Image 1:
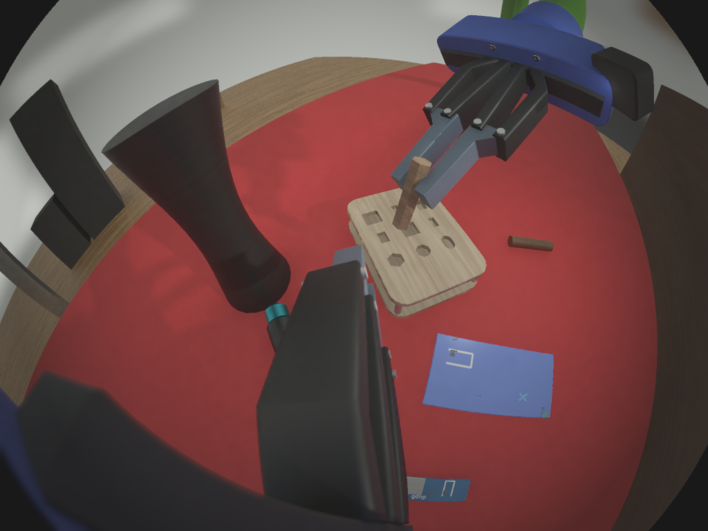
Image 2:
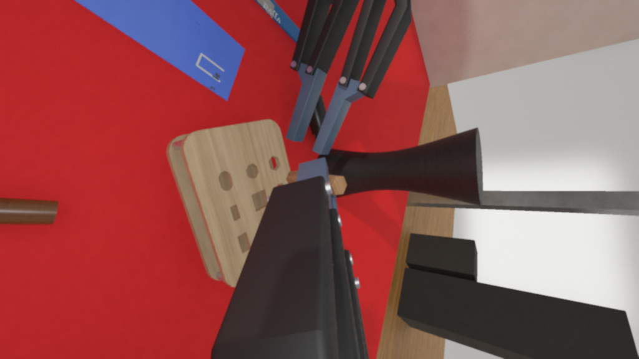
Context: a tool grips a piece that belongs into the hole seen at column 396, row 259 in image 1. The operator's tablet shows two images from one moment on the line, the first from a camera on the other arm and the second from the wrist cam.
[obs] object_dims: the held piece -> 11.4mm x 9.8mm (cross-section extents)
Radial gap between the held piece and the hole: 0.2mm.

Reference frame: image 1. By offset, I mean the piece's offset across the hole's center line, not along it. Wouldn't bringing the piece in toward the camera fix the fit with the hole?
Yes
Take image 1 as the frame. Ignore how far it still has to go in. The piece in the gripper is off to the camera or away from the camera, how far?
Away from the camera, 12.0 mm.
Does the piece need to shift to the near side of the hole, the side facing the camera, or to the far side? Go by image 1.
near
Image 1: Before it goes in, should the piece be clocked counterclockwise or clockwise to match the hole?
clockwise
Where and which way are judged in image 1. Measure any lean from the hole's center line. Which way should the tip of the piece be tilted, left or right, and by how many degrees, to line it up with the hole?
Right, 9.9 degrees
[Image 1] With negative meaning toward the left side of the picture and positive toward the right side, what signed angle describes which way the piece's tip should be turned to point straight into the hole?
+9.9°
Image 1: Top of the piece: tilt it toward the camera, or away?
Toward
